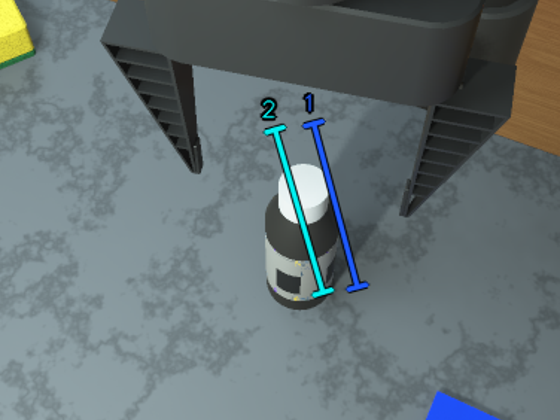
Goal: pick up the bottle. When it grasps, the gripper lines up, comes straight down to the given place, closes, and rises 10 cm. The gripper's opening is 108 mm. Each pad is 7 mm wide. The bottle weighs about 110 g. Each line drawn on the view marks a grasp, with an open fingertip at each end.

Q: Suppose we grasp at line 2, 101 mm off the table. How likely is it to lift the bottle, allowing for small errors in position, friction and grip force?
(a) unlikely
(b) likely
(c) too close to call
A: b
